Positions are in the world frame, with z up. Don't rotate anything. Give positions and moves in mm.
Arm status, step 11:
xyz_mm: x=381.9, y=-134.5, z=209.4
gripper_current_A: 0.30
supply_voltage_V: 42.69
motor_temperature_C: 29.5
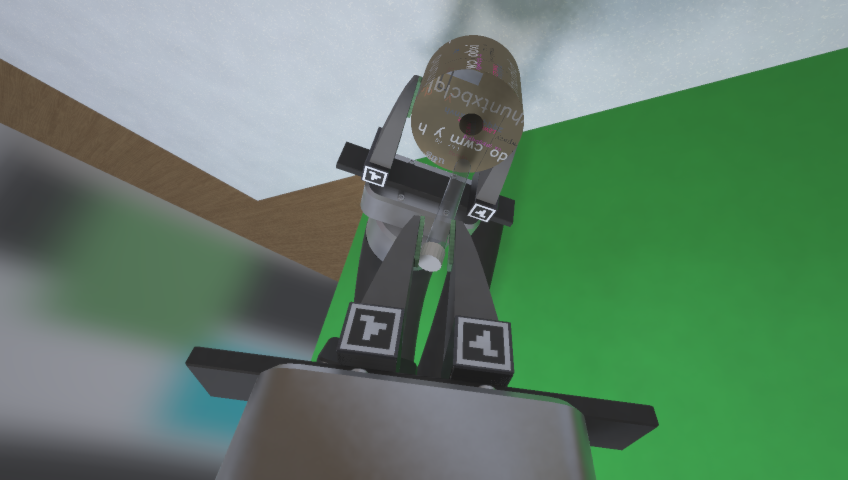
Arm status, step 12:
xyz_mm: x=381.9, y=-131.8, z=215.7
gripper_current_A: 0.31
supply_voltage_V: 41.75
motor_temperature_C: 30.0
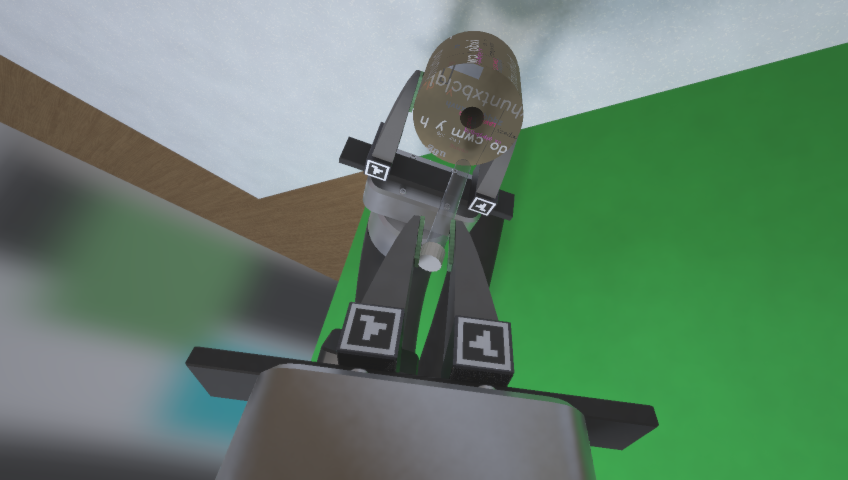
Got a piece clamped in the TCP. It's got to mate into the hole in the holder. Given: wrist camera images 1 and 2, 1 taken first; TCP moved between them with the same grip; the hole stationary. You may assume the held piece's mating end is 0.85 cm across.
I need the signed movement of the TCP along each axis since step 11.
x=0.0, y=2.7, z=6.3
